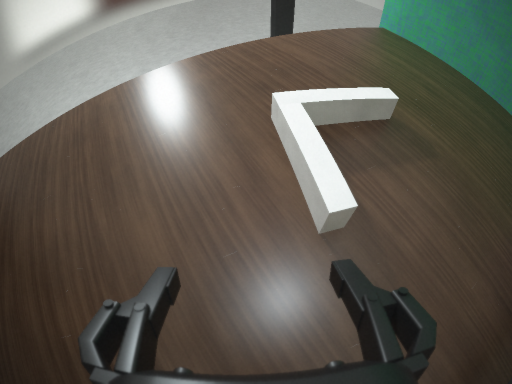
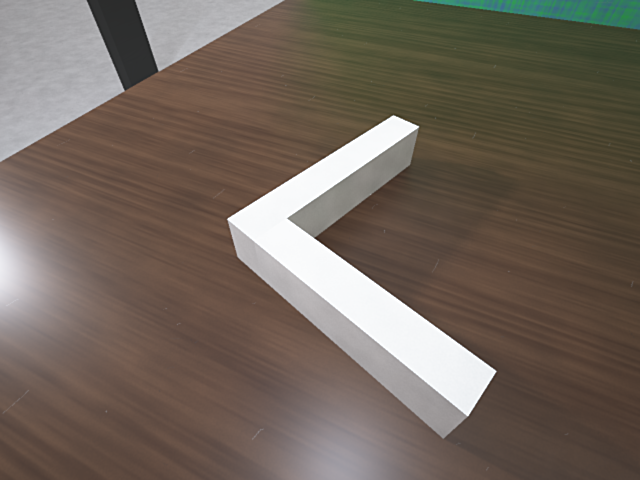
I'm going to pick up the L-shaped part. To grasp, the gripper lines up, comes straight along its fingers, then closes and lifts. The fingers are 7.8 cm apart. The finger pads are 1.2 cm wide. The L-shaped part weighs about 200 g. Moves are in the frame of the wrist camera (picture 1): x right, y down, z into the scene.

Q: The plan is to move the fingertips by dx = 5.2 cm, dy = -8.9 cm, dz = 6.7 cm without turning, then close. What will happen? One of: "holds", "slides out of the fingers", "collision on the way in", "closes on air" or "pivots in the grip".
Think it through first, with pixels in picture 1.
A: Open fingertips: (272, 133) and (364, 134)
Their height above the table: 4.8 cm
Way in: clear.
Between the pads: nothing. They close 1.3 cm to the side of it.
Answer: closes on air
